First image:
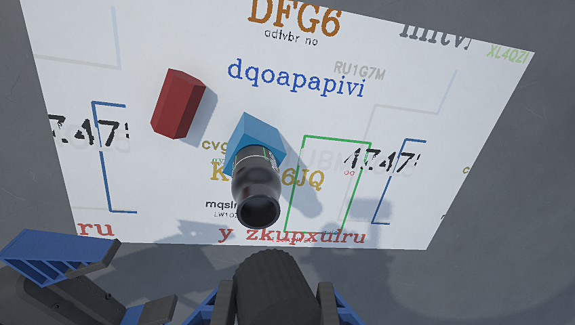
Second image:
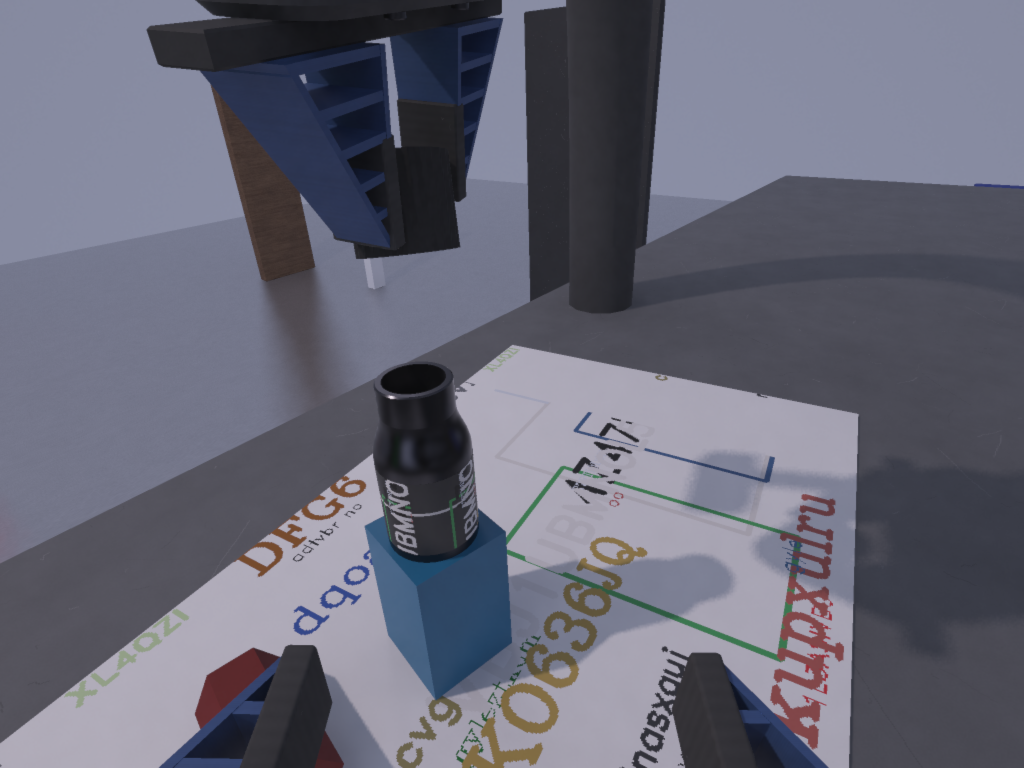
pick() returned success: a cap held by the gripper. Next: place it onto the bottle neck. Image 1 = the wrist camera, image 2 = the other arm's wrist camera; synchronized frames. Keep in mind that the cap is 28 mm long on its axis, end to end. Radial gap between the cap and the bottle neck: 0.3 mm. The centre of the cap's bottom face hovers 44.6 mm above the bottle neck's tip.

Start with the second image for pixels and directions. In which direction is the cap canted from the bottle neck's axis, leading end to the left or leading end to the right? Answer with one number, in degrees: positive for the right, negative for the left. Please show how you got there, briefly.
Leading end at (408, 252)
10 mm back along its center line: (403, 219)
If it were straight, that would be at (404, 220)
The difference has a component of 0.8 px to the left
At about 3.31 px/mm, that's 0.8 / 3.31 = 0.2 mm
Its tail end leans asin(0.2 / 10) = 1° that way, so its leading end points to the right
Answer: +1
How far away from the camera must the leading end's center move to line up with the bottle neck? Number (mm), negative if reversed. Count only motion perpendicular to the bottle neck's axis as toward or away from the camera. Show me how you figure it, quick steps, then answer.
The second image: leading end at (408, 252), bottle neck at (413, 378)
The first image: leading end at (265, 277), bottle neck at (258, 213)
Let g be the gap along the axis, d the offset away from the second image's camera, and s the offset to the right in the second image
s ≈ 3.9 mm
In the second image it looks 39.1 mm out along the axis: 0.89 g + 0.46 d - 0.01 s = 39.1
In the first image it looks 0.8 mm across the axis (right is positive): 0.86 d + 0.5 s = 0.8
Solving: g = 44.7 mm, d = -1.3 mm
Answer: +1.3
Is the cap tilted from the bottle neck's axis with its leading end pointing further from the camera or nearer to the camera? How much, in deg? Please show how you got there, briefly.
Leading end at (408, 252)
10 mm back along its center line: (403, 219)
If it were straight, that would be at (404, 220)
The difference has a component of 1.5 px further from the camera
At about 0.68 px/mm, that's 1.5 / 0.68 = 2.2 mm
Its tail end leans asin(2.2 / 10) = 13° that way, so its leading end points nearer to the camera
Answer: 13° nearer
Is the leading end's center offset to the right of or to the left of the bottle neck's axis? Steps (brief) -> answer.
Leading end at (408, 252), bottle neck at (413, 378)
Gap along the axis ≈ 44.6 mm
Pushed straight on, it lands at (424, 378)
Its miss has a component of 11.3 px to the right
Scale that way ≈ 2.88 px/mm
Offset = 11.3 / 2.88 = 3.9 mm
Answer: Right
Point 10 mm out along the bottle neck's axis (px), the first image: (259, 223)
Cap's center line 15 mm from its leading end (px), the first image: (274, 303)
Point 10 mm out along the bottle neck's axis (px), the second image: (409, 352)
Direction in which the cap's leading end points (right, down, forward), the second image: [0.10, 0.96, 0.28]
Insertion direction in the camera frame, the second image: [0.04, 0.88, 0.48]
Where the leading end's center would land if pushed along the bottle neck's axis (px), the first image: (260, 217)
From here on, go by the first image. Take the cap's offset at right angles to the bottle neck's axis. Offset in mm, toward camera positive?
-4.1 mm
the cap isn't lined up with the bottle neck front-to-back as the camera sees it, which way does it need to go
forward, toward the camera
